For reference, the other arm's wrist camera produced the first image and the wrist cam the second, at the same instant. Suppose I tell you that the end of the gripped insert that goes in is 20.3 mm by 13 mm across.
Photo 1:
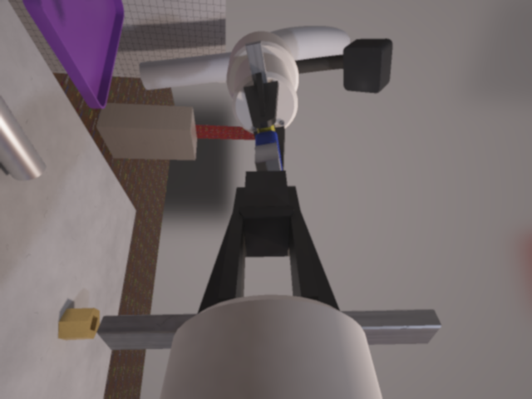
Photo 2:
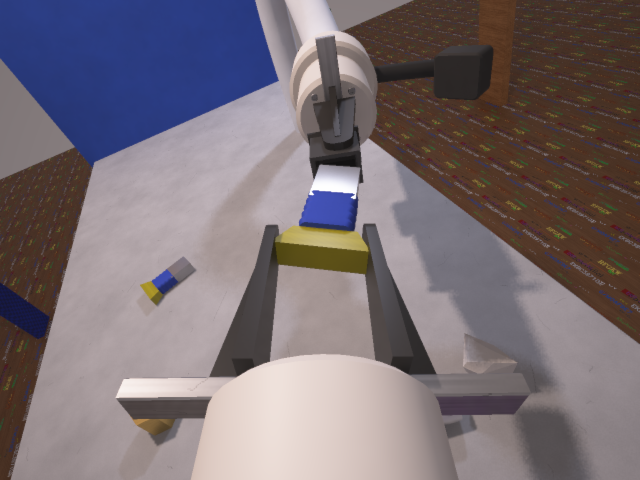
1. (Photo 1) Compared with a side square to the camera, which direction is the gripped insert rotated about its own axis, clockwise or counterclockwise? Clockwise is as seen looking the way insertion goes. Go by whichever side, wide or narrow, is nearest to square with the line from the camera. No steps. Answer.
Clockwise
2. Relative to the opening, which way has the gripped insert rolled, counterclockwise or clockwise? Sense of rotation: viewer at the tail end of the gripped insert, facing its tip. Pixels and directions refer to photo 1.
Clockwise
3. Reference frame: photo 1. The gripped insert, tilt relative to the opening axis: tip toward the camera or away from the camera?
Toward
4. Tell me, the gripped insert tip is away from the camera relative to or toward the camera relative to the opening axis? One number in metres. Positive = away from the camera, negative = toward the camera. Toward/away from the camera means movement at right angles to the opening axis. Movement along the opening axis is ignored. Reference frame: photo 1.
-0.0012
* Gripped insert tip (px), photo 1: x=269, y=177
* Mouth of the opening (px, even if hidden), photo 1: x=266, y=192
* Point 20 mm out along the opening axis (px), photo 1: x=265, y=169
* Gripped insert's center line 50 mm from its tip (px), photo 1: x=268, y=145
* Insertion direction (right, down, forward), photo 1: [0.01, 0.65, -0.76]
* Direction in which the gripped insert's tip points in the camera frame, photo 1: [0.01, 0.51, -0.86]
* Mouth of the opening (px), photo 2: x=337, y=170
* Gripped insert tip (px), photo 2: x=339, y=176
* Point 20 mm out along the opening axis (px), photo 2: x=338, y=190
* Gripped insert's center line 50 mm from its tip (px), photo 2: x=324, y=240
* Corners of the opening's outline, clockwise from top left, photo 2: x=315, y=162, x=355, y=155, x=358, y=179, x=319, y=185
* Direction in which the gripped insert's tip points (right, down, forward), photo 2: [0.17, -0.65, 0.74]
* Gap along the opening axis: 0.0109 m
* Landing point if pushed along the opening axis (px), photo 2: x=338, y=166
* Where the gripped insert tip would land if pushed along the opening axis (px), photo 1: x=270, y=190
